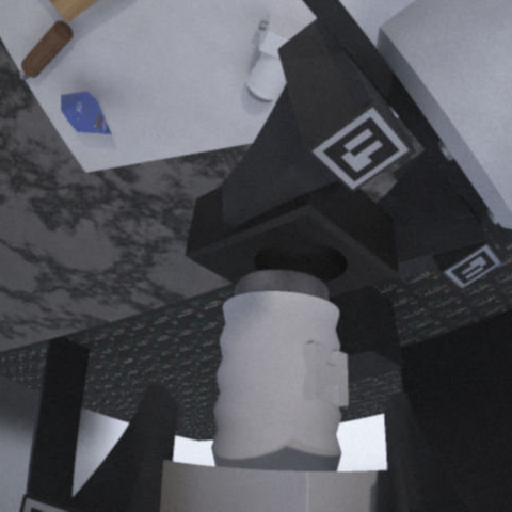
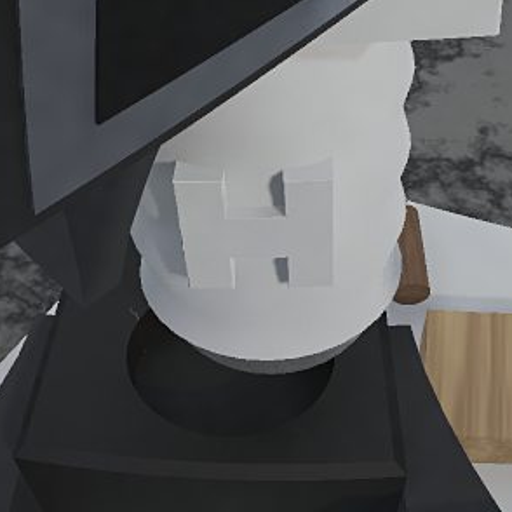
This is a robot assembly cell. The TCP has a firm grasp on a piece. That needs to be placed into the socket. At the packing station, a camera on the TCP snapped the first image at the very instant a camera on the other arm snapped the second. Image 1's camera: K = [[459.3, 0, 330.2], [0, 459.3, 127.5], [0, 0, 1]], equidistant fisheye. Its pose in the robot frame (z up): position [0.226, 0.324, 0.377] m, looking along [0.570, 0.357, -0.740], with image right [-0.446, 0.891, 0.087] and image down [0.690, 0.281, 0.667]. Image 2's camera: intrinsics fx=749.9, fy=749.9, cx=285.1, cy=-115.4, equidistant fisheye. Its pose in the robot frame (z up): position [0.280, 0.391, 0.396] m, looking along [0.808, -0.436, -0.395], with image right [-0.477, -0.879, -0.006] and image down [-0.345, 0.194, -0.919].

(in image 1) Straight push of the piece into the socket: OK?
No. Tilt the piece's rear end 2° nearer to the camera, pivoting on its tip. Move the piece 5.0 mm to the right and 3.2 mm further from the camera. Then guide it straight in.
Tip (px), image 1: (282, 288)
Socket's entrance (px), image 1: (300, 265)
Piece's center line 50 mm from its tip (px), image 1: (276, 473)
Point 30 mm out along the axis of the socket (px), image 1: (298, 364)
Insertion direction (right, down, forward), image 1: [-0.01, -0.70, 0.71]
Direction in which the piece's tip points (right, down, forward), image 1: [-0.01, -0.73, 0.68]
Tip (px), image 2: (273, 299)
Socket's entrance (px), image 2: (230, 351)
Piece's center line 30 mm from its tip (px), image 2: (260, 104)
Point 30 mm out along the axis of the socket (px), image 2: (217, 187)
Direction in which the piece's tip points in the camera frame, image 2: [0.03, 0.96, 0.29]
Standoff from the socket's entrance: 9.3 mm
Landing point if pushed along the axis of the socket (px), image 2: (273, 342)
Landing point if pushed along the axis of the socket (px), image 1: (283, 258)
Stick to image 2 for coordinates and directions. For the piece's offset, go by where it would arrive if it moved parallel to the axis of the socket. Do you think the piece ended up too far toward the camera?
No
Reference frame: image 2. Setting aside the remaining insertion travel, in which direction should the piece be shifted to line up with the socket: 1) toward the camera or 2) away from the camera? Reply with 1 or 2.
1
